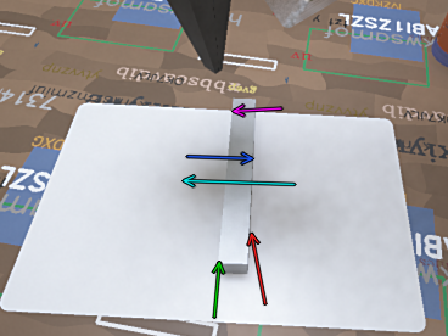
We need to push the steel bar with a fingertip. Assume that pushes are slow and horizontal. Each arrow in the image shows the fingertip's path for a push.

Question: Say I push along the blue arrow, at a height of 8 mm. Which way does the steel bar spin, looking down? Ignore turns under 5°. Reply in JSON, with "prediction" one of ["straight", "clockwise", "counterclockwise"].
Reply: {"prediction": "clockwise"}
